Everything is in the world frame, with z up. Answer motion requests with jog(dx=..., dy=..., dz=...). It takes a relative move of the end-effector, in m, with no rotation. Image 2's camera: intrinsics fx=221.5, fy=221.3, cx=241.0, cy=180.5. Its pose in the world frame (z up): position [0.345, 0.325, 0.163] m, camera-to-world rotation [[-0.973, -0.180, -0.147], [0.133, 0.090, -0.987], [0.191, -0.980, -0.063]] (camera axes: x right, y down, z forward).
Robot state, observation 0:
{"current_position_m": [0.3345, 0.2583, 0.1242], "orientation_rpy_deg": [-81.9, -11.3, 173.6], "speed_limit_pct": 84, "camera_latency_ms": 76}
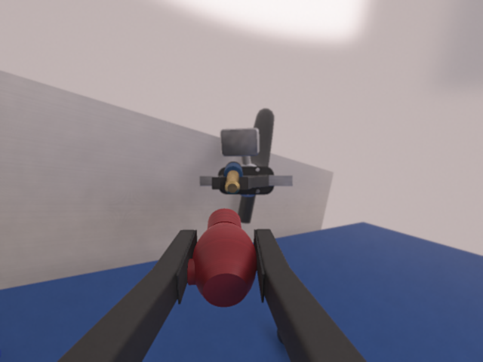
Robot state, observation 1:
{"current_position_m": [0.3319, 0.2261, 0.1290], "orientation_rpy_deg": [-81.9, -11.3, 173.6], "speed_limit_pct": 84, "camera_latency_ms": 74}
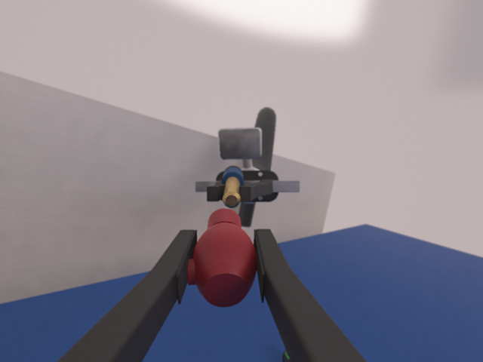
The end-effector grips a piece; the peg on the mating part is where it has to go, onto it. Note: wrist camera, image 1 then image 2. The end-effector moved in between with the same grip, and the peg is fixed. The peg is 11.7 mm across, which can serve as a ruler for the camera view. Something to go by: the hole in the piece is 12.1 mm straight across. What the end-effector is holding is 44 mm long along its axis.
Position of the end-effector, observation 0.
[0.3345, 0.2583, 0.1242]
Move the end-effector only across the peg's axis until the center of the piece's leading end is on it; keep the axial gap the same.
jog(dx=-0.0026, dy=0.0007, dz=0.0034)
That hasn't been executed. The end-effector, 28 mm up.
jog(dx=0.0000, dy=0.0000, dz=0.0280)
